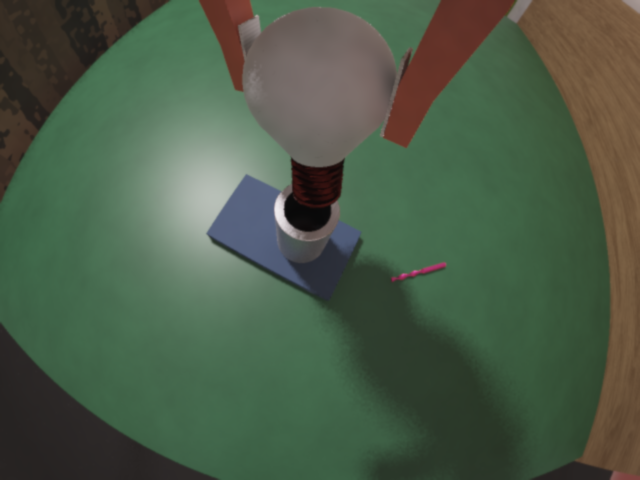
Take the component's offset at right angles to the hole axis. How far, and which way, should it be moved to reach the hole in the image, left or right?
2.7 mm left
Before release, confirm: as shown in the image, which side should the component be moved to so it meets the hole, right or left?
Left
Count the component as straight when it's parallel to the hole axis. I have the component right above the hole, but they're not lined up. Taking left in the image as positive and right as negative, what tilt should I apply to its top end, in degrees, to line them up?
-9.1°
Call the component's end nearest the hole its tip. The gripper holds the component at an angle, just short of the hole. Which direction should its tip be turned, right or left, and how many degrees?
Left, 9.1 degrees
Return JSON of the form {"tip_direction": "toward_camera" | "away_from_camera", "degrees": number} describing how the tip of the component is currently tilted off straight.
{"tip_direction": "toward_camera", "degrees": 19.3}
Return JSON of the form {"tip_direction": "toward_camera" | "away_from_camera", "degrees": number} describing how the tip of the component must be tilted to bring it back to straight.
{"tip_direction": "away_from_camera", "degrees": 19.3}
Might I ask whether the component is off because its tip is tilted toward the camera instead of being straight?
Yes
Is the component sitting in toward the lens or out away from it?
out
